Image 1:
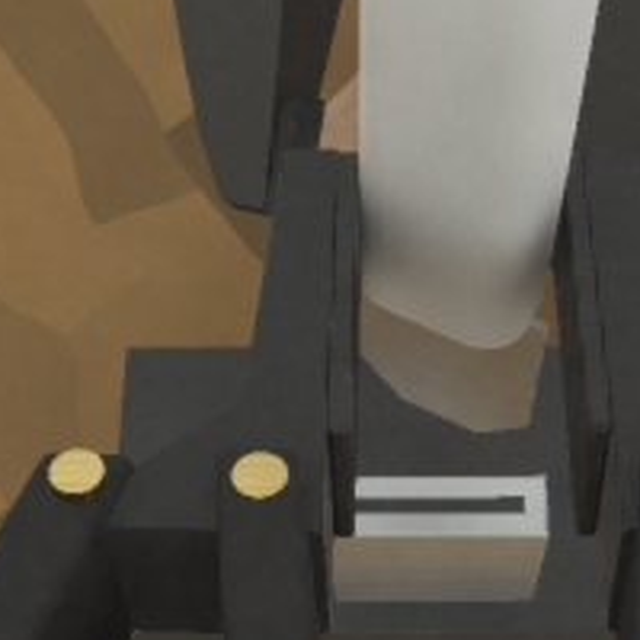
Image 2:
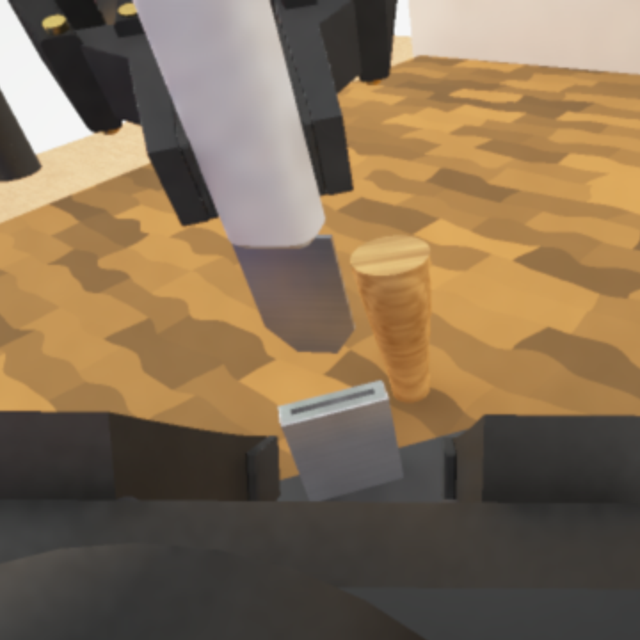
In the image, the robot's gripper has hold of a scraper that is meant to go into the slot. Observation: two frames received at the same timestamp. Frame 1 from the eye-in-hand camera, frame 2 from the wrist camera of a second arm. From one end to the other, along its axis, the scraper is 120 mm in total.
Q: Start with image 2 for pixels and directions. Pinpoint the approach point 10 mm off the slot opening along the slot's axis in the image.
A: (324,374)

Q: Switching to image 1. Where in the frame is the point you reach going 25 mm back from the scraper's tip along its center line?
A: (449,319)

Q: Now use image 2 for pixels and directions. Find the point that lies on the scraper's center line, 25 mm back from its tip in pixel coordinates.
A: (289,266)

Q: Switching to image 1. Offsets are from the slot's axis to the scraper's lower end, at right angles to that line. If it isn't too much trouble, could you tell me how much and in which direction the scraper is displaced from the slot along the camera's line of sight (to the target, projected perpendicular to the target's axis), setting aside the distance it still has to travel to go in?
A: 5.2 mm away from the camera

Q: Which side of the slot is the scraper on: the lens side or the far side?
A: the far side

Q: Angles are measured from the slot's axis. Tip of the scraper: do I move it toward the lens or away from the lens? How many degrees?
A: Away from the lens, 4°

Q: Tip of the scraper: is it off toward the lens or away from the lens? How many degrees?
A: Toward the lens, 4°

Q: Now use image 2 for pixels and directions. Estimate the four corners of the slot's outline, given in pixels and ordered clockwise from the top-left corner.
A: (289,409), (373,388), (375,393), (290,415)

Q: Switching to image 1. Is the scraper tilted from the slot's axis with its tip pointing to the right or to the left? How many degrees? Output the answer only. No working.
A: Left, 1 degree

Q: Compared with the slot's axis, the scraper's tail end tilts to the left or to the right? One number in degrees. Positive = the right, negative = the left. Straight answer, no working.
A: 1

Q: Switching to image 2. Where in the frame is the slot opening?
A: (332,401)

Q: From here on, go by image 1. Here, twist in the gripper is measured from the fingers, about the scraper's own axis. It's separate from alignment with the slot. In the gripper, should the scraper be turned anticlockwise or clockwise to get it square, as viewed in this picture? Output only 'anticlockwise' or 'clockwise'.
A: anticlockwise

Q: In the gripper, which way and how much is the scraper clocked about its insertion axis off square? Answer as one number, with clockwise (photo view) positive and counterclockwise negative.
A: 27°

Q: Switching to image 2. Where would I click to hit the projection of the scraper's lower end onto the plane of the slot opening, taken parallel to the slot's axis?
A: (335,413)

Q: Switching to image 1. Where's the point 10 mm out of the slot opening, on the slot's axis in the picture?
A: (438,481)

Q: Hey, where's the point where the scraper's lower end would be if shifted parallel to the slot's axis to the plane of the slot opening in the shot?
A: (437,470)

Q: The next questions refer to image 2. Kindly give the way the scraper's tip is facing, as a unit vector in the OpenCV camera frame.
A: [0.11, 0.66, 0.74]

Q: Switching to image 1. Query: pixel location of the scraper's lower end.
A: (440,413)

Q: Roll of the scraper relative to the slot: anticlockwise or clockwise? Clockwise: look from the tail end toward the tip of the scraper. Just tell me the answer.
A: Clockwise

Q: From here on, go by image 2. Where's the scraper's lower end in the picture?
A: (317,352)

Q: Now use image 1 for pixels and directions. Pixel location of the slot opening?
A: (437,505)

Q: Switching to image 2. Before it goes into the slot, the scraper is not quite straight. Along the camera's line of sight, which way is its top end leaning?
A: Toward the camera

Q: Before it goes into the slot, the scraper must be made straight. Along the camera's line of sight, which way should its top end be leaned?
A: Away from the camera
